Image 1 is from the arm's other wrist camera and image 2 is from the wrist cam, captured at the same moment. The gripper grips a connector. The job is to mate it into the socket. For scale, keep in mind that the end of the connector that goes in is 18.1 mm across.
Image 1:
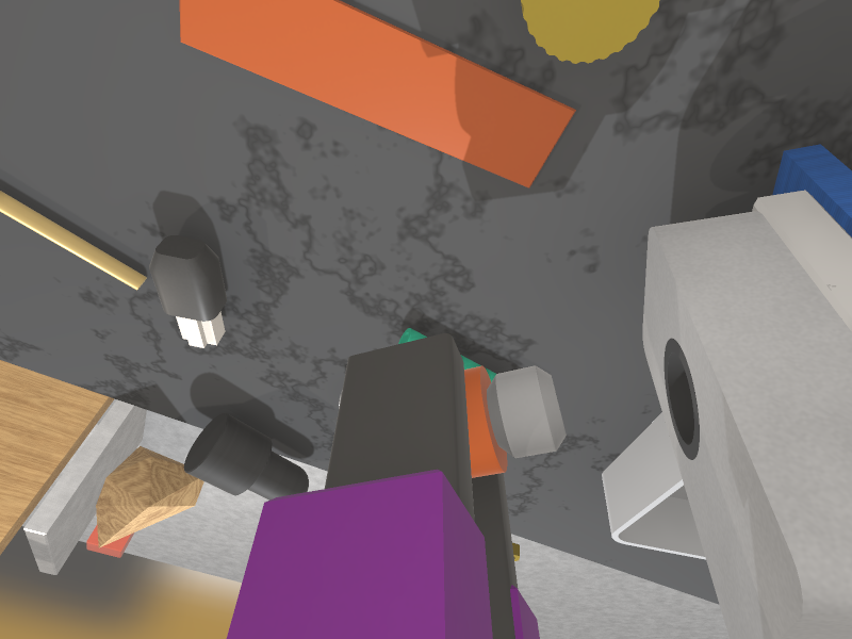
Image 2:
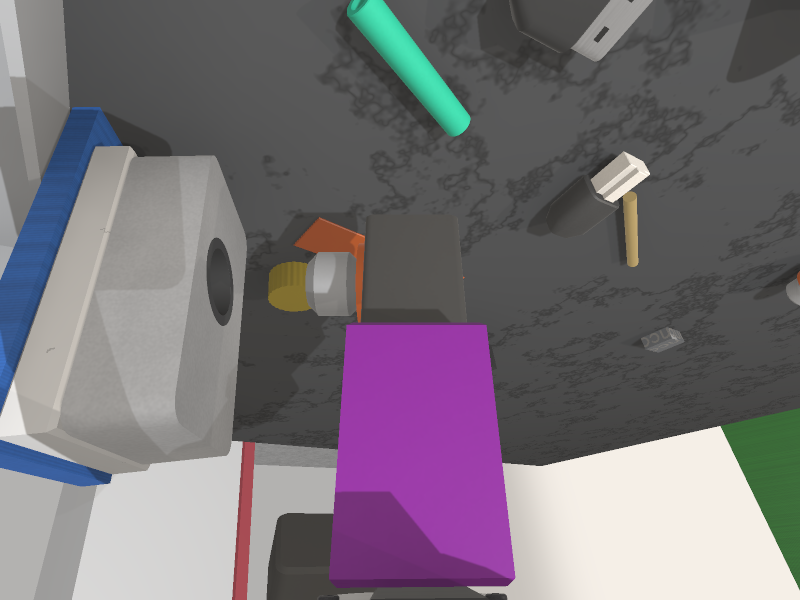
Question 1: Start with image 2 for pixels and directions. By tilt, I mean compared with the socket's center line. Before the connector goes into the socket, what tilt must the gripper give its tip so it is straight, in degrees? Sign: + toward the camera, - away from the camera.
+7°
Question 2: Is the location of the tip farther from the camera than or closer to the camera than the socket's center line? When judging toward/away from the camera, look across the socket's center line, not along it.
farther
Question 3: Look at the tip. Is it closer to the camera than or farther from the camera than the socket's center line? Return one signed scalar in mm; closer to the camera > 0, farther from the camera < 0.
-1
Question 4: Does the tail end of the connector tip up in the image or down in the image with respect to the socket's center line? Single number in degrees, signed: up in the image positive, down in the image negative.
-3
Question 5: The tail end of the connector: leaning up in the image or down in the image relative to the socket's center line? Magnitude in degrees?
3° down
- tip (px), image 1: (558, 404)
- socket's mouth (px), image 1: (679, 397)
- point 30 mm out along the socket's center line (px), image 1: (529, 407)
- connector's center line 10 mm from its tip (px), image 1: (512, 413)
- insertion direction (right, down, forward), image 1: [0.96, -0.11, -0.26]
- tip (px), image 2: (310, 284)
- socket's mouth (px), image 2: (221, 281)
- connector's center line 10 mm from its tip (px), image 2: (345, 284)
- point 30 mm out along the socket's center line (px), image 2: (331, 275)
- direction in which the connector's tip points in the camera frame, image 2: [-1.00, 0.00, -0.02]
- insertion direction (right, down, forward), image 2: [-0.99, 0.06, -0.13]
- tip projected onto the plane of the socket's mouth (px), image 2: (222, 289)
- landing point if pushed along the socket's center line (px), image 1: (682, 397)
